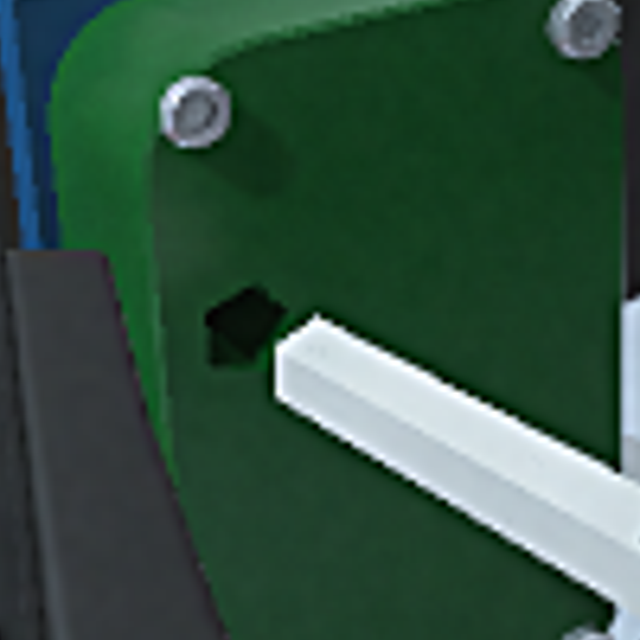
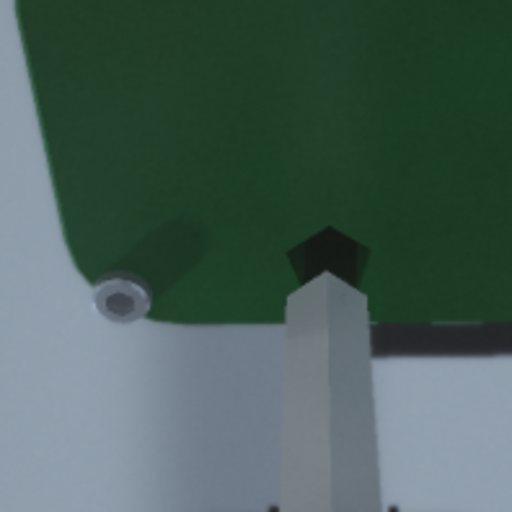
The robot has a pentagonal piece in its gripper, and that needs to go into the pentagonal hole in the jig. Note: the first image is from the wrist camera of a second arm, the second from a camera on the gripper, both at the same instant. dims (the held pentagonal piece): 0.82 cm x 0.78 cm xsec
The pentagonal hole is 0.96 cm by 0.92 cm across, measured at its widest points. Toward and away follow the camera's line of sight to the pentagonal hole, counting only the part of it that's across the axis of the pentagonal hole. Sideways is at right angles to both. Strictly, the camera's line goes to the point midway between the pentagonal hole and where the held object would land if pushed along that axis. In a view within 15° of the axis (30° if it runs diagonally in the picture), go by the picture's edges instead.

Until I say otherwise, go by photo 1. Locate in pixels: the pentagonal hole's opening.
(246, 330)

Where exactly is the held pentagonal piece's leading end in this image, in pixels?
(303, 360)

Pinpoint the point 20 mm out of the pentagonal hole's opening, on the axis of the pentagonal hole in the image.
(360, 420)

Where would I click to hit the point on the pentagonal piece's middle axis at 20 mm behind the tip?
(467, 452)

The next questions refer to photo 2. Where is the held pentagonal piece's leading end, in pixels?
(326, 305)

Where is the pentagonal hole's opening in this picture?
(330, 263)

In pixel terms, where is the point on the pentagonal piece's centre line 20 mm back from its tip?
(329, 417)

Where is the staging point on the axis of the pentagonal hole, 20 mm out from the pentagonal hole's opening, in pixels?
(329, 389)

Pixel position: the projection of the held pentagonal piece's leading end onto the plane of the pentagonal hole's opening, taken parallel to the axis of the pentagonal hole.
(327, 254)

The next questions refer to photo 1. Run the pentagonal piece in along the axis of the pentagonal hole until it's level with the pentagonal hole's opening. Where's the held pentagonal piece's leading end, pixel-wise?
(257, 324)

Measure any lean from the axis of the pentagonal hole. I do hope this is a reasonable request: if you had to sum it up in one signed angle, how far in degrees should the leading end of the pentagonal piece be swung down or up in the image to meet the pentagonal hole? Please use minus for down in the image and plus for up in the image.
+6°

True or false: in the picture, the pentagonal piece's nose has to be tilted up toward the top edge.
True

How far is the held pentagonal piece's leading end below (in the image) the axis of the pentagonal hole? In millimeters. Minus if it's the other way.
-1.1

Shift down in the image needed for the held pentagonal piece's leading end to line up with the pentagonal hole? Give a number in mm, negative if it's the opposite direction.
1.1

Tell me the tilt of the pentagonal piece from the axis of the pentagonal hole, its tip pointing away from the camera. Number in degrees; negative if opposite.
-7

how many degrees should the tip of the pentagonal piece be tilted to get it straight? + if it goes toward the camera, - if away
-7°

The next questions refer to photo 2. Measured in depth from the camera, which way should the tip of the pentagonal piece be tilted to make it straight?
Toward the camera

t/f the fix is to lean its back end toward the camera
false
